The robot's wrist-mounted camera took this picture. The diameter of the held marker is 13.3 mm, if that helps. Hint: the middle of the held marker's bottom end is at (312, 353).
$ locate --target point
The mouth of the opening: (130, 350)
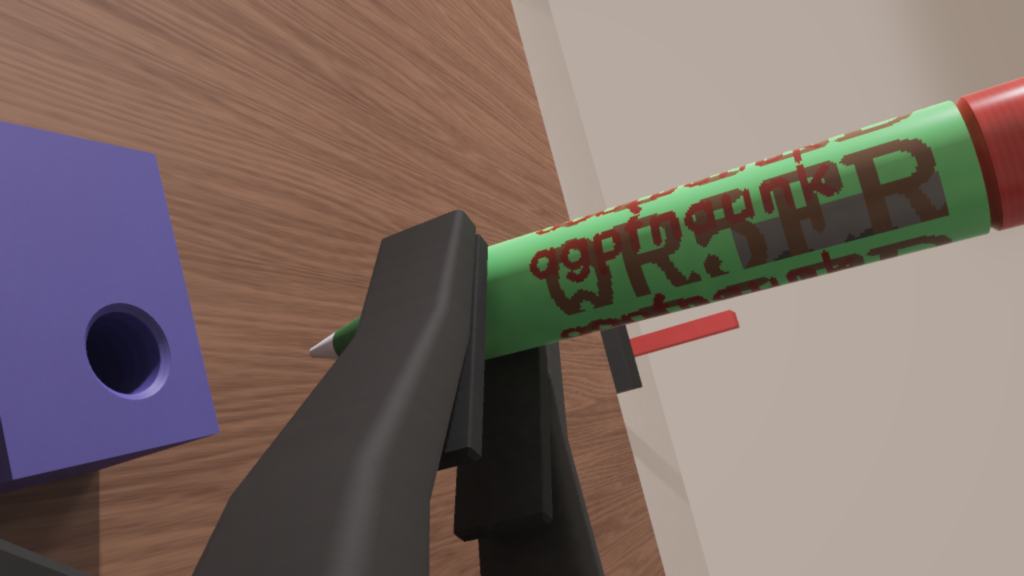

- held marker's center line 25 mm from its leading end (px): (468, 309)
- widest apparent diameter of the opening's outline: 86 px
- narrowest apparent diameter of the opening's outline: 70 px
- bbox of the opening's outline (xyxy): [91, 310, 165, 392]
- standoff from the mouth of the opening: 45 mm
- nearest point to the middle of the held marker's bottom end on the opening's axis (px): (336, 272)
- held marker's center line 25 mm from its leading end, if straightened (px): (469, 300)
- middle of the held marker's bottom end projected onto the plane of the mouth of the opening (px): (89, 428)
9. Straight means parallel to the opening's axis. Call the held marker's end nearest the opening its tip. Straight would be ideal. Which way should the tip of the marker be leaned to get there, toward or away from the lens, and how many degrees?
Toward the lens, 3°
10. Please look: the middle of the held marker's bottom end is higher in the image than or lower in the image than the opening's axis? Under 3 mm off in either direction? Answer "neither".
lower
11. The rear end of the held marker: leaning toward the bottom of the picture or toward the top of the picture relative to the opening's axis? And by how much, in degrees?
down, 2 degrees
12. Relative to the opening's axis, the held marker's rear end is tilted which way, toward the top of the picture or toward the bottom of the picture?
down
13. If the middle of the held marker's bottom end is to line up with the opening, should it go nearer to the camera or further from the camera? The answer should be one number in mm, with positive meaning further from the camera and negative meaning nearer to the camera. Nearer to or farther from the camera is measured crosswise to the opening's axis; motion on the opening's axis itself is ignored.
13
